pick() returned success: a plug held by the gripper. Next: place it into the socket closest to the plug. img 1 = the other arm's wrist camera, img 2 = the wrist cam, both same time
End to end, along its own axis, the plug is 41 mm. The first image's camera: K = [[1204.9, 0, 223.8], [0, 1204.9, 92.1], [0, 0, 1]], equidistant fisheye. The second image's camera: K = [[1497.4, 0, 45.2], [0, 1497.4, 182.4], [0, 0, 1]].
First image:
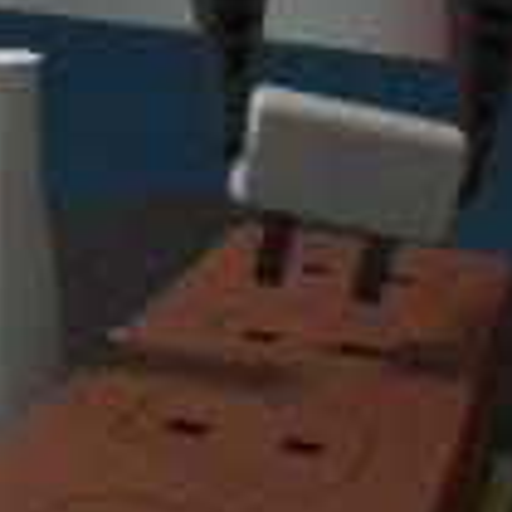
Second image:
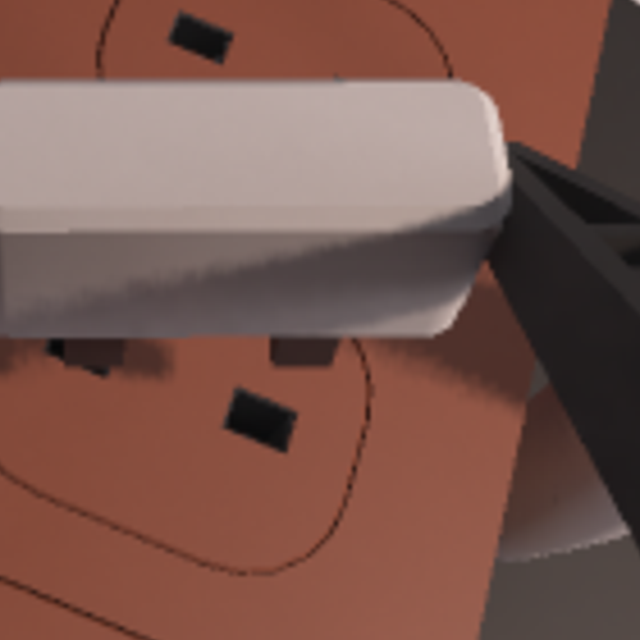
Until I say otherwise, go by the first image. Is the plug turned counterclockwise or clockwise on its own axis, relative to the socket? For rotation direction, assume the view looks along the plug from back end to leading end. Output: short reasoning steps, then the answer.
Across its leading end, its midline runs from (251, 279) to (377, 304)
Matched to the socket, that would run from (254, 271) to (376, 312)
So it's rolled about 20° counterclockwise
So: counterclockwise

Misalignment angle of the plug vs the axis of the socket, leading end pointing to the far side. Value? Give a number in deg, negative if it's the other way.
2

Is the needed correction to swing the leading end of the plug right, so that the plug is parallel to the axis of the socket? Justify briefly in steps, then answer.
Leading end at (314, 292)
30 mm back along its center line: (350, 163)
If it were straight, that would be at (321, 158)
The difference has a component of 28.6 px right
At about 4.78 px/mm, that's 28.6 / 4.78 = 6.0 mm
Its back end leans asin(6.0 / 30) = 12° that way, so its leading end points left
So: yes

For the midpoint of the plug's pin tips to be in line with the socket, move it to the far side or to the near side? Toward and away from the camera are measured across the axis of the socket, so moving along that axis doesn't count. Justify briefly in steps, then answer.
The first image: leading end at (314, 292), socket at (310, 343)
The second image: leading end at (196, 352), socket at (171, 382)
Let g be the gap along the axis, d the offset away from the first image's camera, and s the offset to the right in the first image
s ≈ 0.4 mm
In the first image it looks 11.2 mm out along the axis: 0.92 g + 0.4 d = 11.2
In the second image it looks 4.1 mm out along the axis: 0.43 g - 0.78 d - 0.45 s = 4.1
Solving: g = 11.7 mm, d = 1.0 mm
So: near side

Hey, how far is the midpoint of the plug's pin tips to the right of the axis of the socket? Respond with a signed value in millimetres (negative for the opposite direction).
0.4
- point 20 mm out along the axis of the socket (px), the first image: (315, 257)
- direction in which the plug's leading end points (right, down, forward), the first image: [-0.22, 0.94, 0.26]
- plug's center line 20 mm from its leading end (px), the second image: (211, 263)
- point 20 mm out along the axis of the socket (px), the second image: (221, 315)
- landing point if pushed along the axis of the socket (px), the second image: (167, 389)
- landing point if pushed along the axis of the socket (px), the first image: (312, 341)
